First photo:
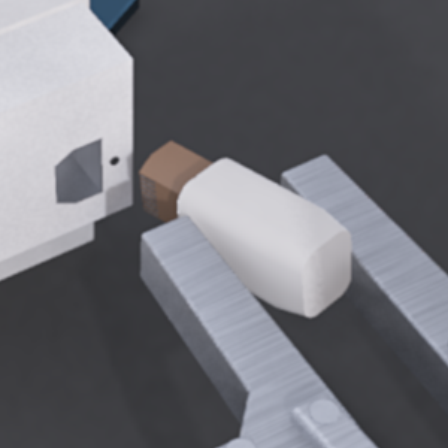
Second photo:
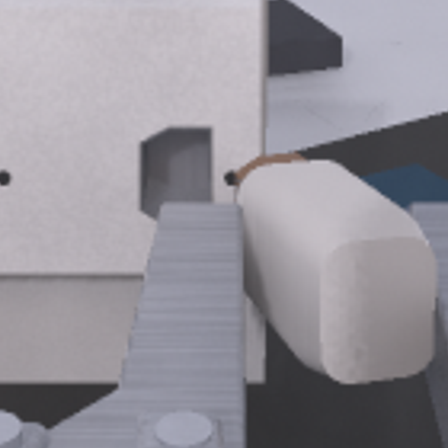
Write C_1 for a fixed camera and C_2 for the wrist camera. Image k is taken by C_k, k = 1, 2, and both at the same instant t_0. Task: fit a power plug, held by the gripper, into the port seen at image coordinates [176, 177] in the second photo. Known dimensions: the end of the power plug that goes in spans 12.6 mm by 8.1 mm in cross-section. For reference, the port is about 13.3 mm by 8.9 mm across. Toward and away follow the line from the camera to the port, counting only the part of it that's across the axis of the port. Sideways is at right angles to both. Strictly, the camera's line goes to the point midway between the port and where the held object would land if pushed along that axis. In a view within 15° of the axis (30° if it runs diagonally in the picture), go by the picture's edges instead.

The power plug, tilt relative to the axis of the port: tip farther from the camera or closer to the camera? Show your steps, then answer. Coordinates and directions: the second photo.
Tip at (265, 203)
30 mm back along its center line: (347, 279)
If it were straight, that would be at (273, 324)
The difference has a component of 39.9 px closer to the camera
At about 8.72 px/mm, that's 39.9 / 8.72 = 4.6 mm
Its tail end leans asin(4.6 / 30) = 9° that way, so its tip points farther from the camera
=> Farther
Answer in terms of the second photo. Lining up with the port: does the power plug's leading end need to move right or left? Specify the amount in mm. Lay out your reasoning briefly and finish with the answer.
Tip at (265, 203), port at (176, 177)
Gap along the axis ≈ 7.7 mm
Pushed straight in, it lands at (264, 179)
Its miss has a component of 88.1 px right
Scale that way ≈ 7.61 px/mm
Offset = 88.1 / 7.61 = 11.6 mm
=> 11.6 mm left
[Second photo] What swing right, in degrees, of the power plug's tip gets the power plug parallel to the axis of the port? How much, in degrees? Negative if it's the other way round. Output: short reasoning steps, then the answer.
Tip at (265, 203)
30 mm back along its center line: (347, 279)
If it were straight, that would be at (273, 324)
The difference has a component of 73.1 px right
At about 9.61 px/mm, that's 73.1 / 9.61 = 7.6 mm
Its tail end leans asin(7.6 / 30) = 15° that way, so its tip points left
=> 15
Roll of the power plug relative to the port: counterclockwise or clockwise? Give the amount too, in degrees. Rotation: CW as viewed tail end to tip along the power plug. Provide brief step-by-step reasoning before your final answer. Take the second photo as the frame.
Across its tip, its midline runs from (234, 206) to (296, 200)
Matched to the port, that would run from (234, 206) to (296, 200)
So it's rolled about 0°
=> 0°
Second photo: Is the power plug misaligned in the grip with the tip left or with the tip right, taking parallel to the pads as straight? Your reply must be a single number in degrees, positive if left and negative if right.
15
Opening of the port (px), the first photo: (78, 175)
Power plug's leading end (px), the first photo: (156, 179)
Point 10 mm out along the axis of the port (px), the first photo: (106, 210)
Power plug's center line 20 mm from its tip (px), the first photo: (240, 225)
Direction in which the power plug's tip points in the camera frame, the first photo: [-0.64, -0.40, 0.65]
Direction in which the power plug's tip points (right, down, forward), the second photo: [-0.26, -0.10, 0.96]
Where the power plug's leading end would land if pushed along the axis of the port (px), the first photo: (134, 152)
